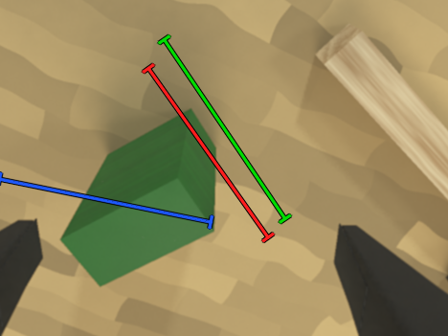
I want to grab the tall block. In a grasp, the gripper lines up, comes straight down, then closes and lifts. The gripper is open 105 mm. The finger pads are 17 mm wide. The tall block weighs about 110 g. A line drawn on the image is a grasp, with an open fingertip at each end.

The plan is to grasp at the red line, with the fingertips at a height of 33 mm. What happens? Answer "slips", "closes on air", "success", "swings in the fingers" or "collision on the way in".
success
